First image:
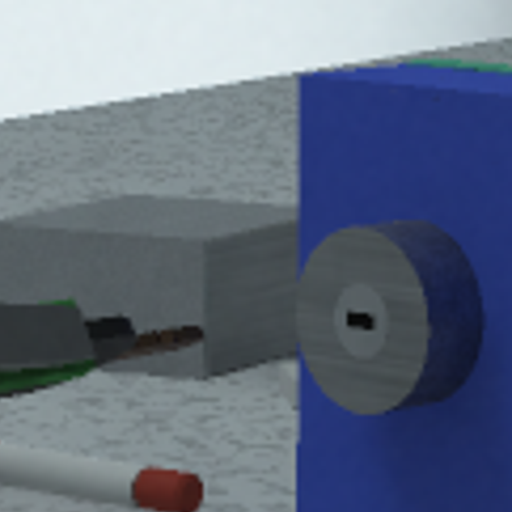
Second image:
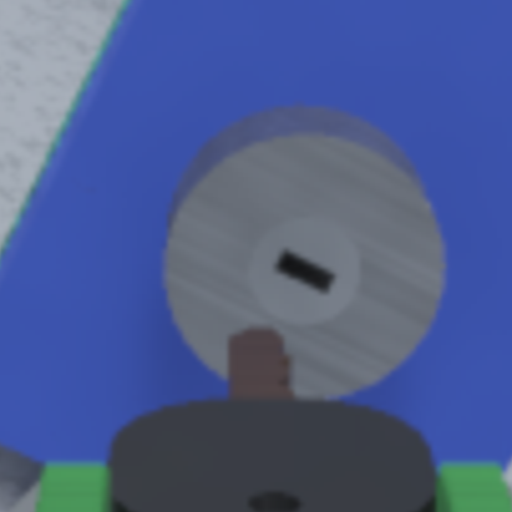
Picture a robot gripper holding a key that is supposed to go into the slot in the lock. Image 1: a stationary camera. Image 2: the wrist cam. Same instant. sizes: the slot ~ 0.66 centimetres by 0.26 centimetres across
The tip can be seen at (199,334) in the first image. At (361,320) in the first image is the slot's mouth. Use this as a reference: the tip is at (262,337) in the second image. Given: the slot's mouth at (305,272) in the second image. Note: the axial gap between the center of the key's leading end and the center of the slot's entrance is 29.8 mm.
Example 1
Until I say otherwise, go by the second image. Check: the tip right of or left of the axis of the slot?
left

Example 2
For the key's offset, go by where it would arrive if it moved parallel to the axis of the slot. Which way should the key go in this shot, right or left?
It should go right.

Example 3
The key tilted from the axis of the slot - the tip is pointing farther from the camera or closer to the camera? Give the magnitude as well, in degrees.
0 degrees

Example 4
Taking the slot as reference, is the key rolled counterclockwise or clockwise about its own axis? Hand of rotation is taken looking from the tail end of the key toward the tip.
counterclockwise

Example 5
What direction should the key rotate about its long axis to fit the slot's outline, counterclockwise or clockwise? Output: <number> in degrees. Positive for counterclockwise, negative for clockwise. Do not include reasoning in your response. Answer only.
-27

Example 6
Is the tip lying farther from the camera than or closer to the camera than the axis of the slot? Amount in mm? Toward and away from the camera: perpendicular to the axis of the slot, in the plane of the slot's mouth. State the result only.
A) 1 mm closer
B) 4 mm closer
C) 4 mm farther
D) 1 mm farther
B

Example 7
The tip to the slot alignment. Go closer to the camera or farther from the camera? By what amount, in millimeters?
4 mm farther
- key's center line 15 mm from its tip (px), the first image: (128,346)
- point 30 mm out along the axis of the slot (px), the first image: (226,343)
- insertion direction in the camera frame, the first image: [0.61, -0.02, 0.79]
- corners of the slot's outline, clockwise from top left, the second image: (284,248), (336,275), (325,295), (273,268)
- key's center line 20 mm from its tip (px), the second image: (267,422)
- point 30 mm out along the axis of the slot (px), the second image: (318,374)
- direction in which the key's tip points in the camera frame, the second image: [-0.05, -0.40, 0.91]
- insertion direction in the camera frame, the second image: [-0.05, -0.40, 0.91]
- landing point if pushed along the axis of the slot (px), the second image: (255,240)
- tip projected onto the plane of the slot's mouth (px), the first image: (333,312)
